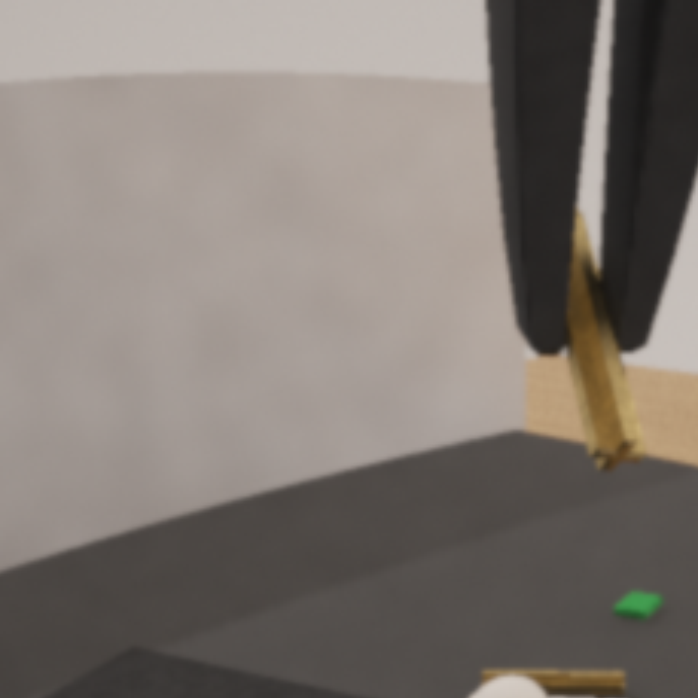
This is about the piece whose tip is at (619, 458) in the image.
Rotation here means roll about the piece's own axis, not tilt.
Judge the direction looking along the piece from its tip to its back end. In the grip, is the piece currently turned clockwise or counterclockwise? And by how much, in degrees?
clockwise, 17.0°
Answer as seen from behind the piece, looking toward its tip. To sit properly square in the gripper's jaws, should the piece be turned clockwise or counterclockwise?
clockwise
